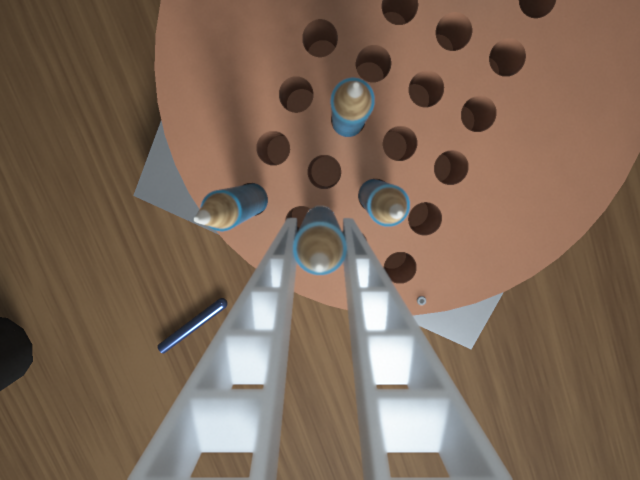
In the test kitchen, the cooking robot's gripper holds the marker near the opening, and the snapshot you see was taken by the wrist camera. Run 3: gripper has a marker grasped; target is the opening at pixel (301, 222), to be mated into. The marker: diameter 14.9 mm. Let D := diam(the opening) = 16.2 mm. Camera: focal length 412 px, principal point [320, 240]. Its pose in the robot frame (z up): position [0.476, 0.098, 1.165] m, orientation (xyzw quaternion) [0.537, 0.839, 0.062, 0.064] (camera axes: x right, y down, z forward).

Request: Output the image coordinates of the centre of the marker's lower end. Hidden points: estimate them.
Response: [320, 220]
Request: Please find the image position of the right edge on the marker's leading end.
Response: [333, 220]
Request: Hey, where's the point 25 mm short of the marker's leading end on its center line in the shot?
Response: [320, 226]
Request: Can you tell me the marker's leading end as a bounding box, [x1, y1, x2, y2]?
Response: [307, 207, 333, 234]
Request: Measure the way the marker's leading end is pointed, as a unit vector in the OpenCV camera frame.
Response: [0.00, -0.14, 0.99]
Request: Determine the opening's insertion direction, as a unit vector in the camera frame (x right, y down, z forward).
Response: [0.04, -0.17, 0.98]
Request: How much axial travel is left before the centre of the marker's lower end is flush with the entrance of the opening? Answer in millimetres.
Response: Hard to tell when looking along the axis: about 0 to 15 mm. A look from the side would settle it.
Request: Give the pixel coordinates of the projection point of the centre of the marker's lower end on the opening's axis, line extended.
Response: [300, 223]
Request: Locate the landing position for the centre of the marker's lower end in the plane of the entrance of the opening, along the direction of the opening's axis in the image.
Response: [320, 219]
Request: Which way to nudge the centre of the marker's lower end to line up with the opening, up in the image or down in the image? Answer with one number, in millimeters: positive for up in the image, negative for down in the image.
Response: -1.3
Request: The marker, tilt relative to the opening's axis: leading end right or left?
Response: Left
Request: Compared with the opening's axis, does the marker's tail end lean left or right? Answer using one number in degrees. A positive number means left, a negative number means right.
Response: -2
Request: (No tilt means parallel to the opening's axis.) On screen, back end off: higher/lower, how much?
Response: Higher, 2°
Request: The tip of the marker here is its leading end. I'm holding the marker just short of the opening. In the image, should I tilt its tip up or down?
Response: Up
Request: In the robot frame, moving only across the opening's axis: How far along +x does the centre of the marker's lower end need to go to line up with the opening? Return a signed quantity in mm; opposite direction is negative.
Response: 5.1
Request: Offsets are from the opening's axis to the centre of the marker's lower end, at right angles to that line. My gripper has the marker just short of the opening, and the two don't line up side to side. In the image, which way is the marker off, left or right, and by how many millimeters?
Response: Right, 9.4 mm
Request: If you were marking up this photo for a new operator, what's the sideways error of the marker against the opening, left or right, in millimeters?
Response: Right, 9.4 mm
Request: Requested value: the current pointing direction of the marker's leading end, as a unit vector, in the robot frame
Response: [0.05, -0.02, -1.00]
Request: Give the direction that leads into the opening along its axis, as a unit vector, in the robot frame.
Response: [0.00, 0.00, -1.00]
